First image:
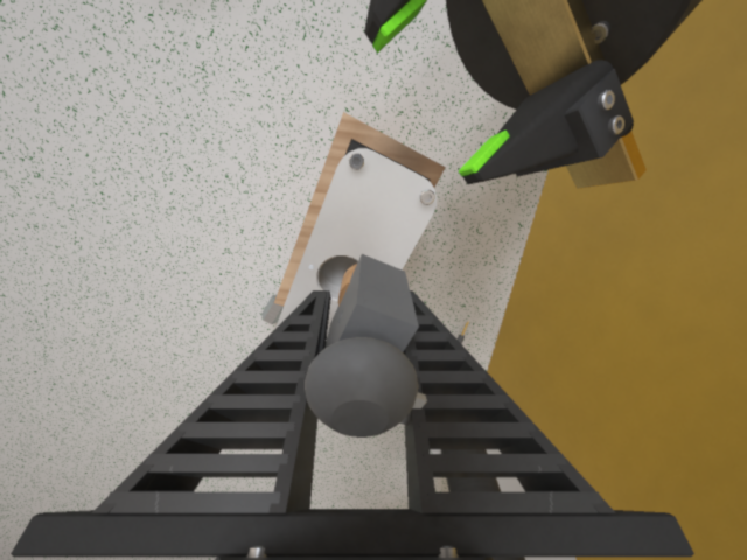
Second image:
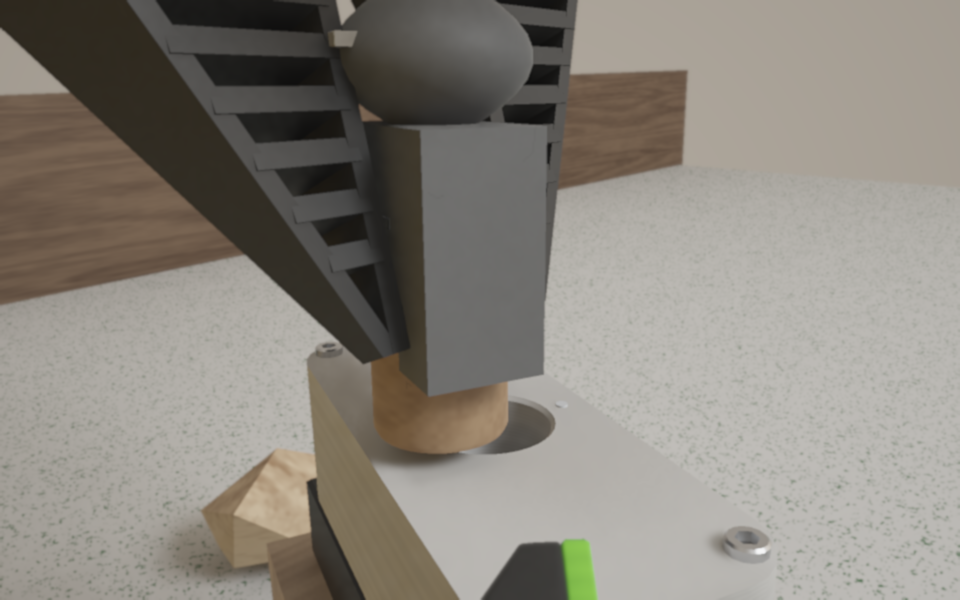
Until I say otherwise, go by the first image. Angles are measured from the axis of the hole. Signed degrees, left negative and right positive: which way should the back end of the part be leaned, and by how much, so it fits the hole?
+2°
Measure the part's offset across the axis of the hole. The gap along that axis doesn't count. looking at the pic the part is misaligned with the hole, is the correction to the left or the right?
to the left
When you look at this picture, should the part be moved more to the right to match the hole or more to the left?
left
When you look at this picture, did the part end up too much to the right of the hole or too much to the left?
right
